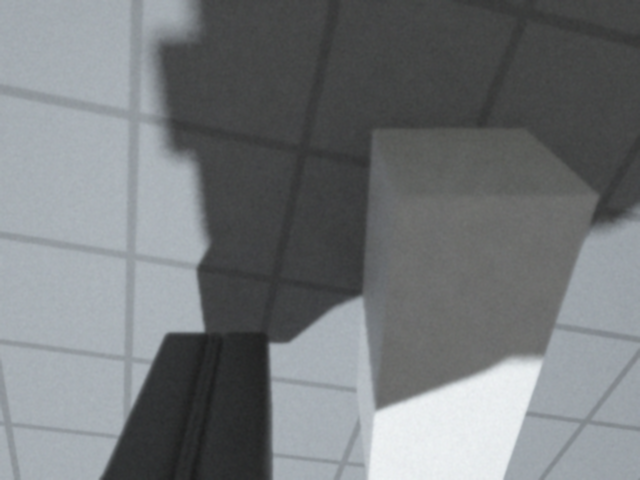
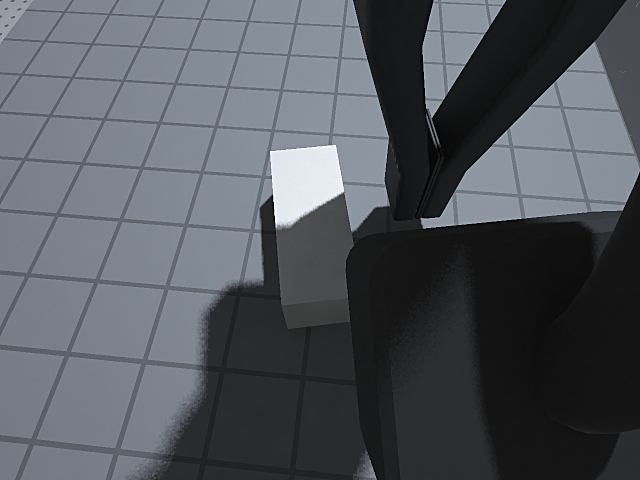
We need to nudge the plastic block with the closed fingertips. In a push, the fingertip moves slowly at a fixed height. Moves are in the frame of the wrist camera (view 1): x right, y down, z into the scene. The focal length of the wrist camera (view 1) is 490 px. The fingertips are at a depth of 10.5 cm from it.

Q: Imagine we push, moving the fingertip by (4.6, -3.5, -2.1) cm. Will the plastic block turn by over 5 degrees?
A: Yes.
